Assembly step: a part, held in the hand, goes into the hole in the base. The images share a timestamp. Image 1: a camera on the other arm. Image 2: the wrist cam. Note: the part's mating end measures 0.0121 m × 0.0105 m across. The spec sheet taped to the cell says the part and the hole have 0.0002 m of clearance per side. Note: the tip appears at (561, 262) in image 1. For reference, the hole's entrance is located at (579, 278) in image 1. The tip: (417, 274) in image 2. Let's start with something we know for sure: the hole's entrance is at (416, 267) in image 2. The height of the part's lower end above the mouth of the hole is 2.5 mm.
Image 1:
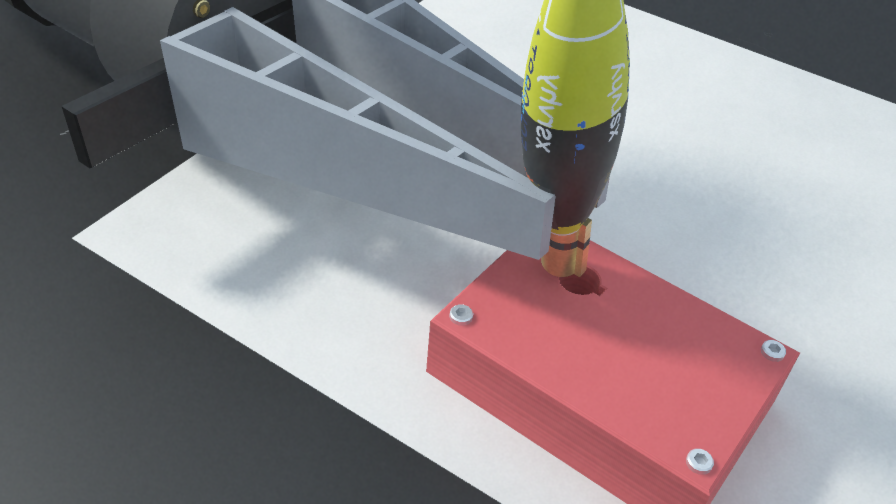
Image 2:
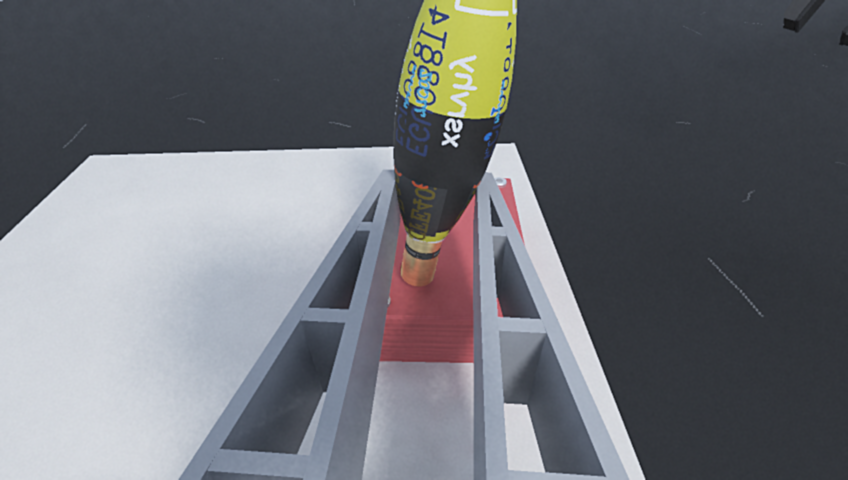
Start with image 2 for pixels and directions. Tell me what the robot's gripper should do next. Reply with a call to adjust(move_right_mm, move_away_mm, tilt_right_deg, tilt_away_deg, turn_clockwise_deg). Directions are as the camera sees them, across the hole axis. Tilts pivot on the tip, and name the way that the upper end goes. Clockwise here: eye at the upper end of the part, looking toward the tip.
adjust(0.0, 6.0, -9, 2, -1)
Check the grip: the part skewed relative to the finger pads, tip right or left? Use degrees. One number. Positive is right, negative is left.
-9
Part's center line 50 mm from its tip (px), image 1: (572, 123)
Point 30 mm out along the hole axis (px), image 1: (600, 192)
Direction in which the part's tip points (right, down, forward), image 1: [0.05, 0.62, 0.78]
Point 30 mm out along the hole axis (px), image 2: (414, 190)
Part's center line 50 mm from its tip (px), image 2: (445, 131)
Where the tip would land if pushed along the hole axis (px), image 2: (417, 280)
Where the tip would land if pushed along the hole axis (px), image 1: (559, 268)
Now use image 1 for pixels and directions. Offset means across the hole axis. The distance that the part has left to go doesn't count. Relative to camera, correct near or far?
Near
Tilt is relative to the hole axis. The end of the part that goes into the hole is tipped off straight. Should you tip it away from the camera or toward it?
toward
